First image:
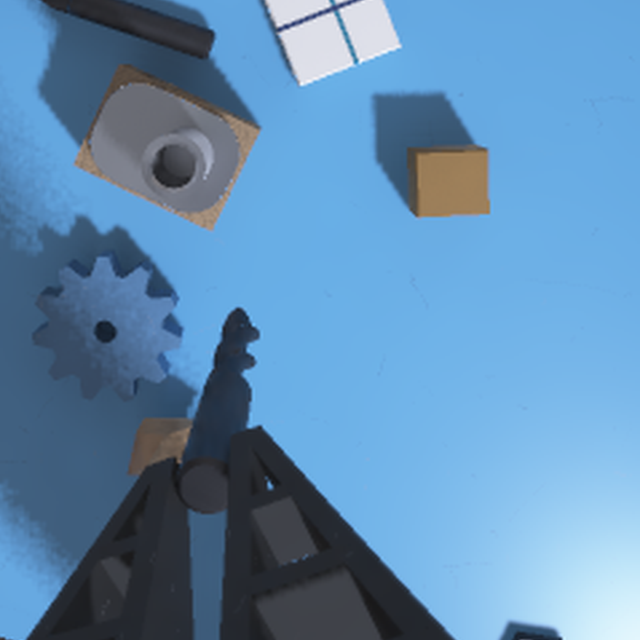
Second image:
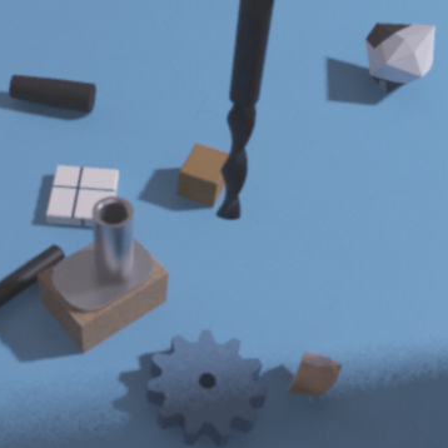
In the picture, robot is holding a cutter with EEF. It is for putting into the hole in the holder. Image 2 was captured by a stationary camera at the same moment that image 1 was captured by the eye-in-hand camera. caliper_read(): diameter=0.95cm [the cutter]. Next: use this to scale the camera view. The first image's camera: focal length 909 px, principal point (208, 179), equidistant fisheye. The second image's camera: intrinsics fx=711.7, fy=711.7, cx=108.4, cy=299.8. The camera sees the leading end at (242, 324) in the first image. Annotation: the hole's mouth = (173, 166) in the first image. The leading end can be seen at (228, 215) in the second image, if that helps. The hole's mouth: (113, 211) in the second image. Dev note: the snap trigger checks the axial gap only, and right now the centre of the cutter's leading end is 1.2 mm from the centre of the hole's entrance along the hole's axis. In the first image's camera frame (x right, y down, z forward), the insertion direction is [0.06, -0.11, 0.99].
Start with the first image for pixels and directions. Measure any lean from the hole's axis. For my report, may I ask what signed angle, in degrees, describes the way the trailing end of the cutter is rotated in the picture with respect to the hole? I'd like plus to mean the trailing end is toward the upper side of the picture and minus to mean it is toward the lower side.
+1.6°
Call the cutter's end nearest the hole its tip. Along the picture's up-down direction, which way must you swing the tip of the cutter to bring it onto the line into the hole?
Upward
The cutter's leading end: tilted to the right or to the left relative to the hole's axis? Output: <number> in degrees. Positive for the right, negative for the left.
+1.5
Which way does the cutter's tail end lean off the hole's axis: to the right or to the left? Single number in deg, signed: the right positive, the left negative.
-1.5
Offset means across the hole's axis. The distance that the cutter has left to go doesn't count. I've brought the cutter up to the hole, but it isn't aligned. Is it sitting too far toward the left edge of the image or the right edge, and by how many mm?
The right edge, 17.6 mm
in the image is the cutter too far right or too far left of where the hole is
too far right
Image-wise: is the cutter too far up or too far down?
Too far down
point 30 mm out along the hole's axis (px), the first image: (159, 180)
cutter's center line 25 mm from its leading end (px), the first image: (236, 350)
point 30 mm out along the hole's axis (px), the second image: (112, 154)
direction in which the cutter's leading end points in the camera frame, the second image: [0.05, 0.56, 0.83]
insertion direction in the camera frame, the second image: [0.01, 0.56, 0.83]
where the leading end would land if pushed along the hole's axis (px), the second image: (227, 217)
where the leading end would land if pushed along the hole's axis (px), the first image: (242, 323)
